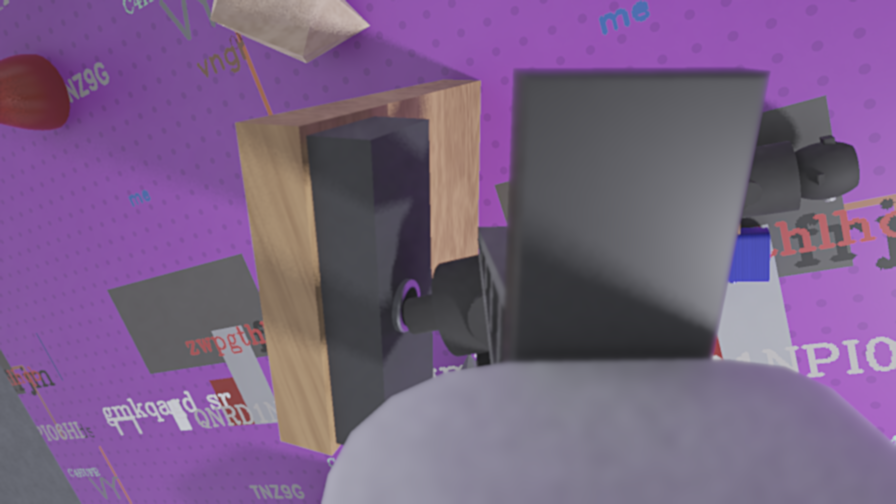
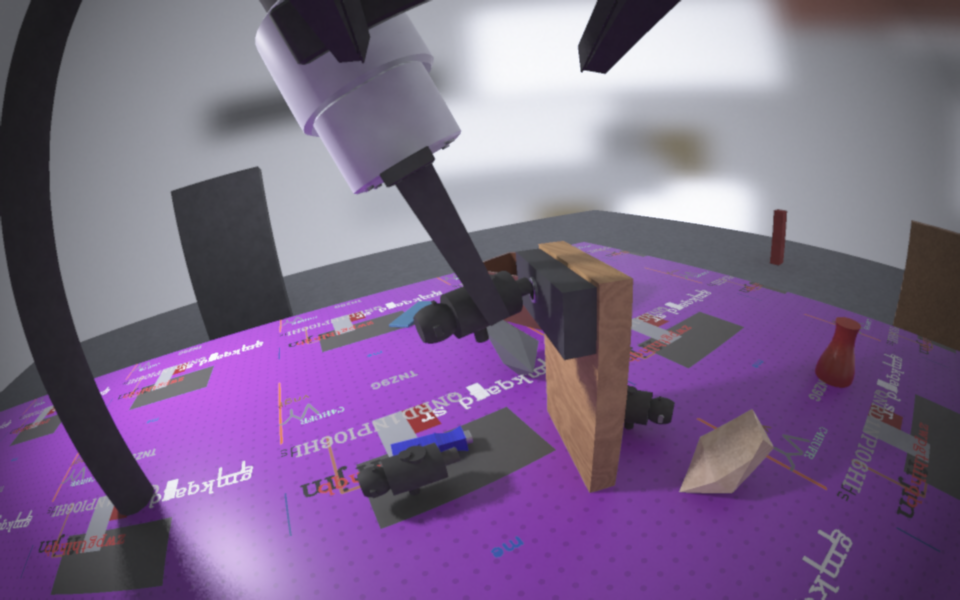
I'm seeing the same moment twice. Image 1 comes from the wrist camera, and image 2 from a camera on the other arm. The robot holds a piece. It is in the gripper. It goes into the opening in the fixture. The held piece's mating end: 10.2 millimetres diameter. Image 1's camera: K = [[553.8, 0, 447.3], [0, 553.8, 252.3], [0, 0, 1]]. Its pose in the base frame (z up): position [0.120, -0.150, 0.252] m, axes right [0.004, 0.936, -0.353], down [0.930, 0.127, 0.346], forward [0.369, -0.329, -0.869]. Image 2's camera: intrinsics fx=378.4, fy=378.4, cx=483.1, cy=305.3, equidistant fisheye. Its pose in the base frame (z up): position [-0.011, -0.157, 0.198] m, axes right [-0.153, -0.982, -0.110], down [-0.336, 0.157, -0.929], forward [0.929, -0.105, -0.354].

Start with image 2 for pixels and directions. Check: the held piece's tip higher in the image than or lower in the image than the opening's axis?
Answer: higher
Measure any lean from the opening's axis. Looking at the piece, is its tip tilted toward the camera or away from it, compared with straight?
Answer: away
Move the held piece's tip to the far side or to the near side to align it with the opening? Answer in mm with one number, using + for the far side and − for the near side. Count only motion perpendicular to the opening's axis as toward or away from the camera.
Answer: -0.2
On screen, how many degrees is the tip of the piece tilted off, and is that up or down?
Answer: 12°, up
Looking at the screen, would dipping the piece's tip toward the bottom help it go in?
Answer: Yes
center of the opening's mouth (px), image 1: (410, 306)
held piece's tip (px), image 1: (411, 316)
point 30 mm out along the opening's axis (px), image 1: (513, 324)
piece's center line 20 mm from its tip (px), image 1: (478, 303)
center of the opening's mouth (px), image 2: (531, 290)
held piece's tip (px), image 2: (527, 285)
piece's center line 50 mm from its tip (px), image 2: (450, 316)
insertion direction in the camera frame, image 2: [0.98, -0.16, 0.11]
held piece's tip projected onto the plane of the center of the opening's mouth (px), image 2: (530, 284)
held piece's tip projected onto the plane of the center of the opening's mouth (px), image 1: (405, 315)
